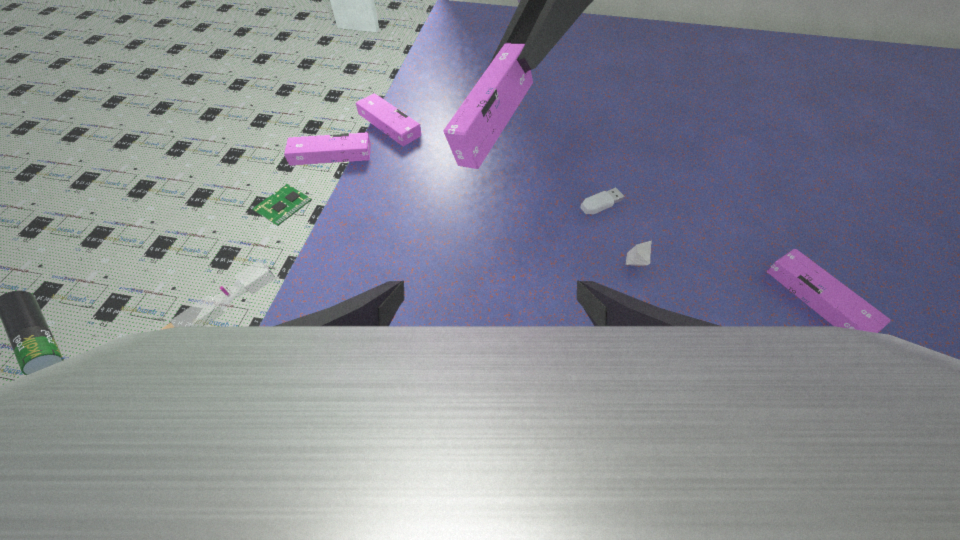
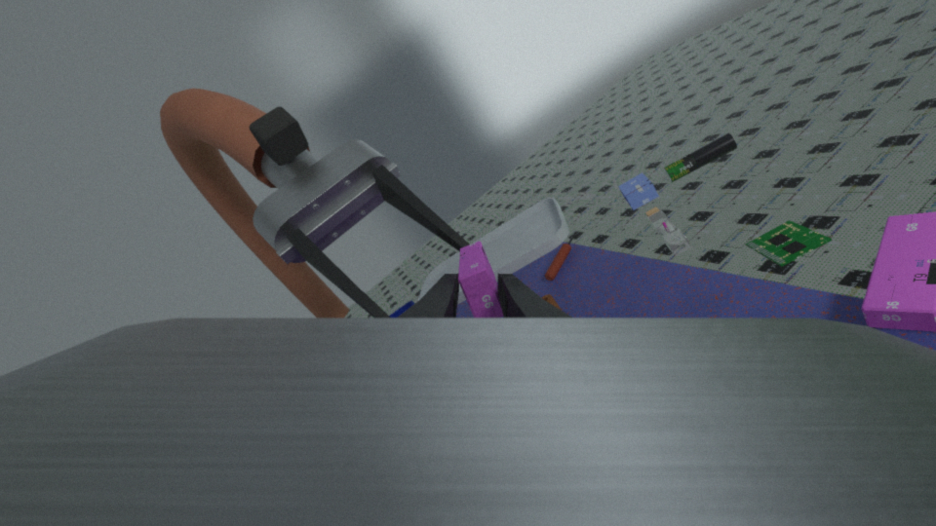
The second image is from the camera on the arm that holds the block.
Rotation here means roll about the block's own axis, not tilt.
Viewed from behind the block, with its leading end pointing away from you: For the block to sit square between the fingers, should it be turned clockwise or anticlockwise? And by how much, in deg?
clockwise, 22 degrees
